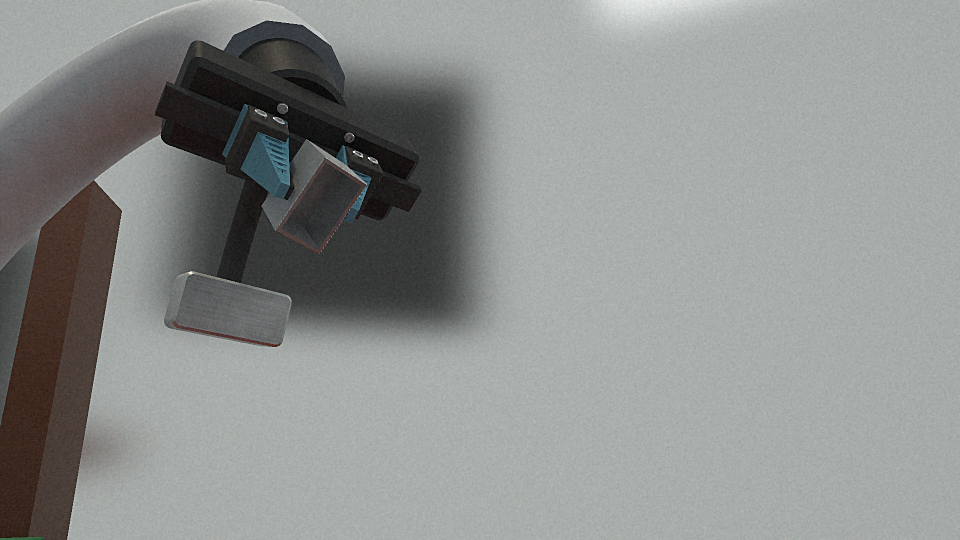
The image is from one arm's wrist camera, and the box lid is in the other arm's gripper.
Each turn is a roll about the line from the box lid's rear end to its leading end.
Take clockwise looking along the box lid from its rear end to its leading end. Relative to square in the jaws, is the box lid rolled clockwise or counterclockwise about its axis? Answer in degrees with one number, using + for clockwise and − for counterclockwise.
-11
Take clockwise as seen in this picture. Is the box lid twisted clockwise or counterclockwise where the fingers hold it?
clockwise
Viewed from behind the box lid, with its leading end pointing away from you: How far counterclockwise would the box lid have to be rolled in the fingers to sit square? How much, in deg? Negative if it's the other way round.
-11
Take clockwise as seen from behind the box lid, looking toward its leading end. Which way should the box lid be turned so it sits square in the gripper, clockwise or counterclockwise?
clockwise
